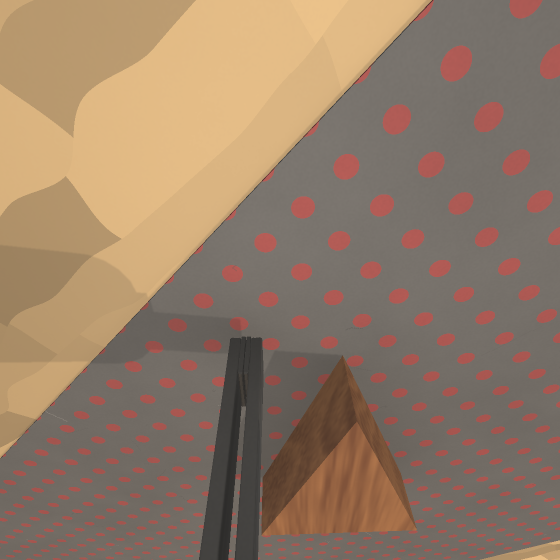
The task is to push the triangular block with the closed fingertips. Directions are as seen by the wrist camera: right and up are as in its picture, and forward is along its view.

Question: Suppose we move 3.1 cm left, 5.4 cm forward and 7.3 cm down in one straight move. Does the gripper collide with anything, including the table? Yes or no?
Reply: No

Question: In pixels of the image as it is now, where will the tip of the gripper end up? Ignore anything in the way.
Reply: (195, 476)

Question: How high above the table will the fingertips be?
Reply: 0.7 cm

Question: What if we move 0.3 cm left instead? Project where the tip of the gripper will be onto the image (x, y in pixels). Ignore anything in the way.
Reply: (237, 353)
